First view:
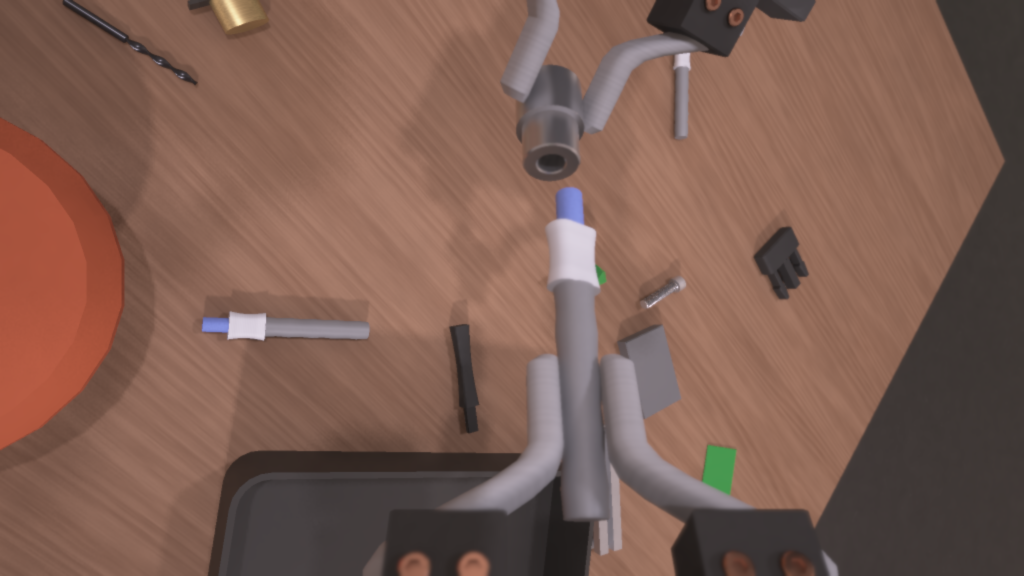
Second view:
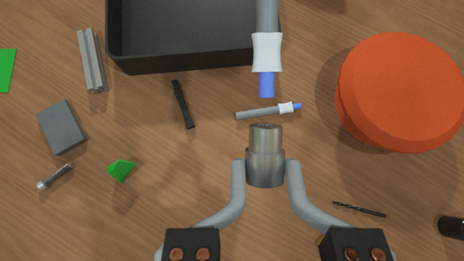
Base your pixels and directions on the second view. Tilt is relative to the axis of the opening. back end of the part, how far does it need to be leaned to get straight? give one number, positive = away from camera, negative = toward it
-2°
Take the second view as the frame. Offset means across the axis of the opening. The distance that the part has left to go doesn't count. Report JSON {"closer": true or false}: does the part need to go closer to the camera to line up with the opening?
{"closer": false}
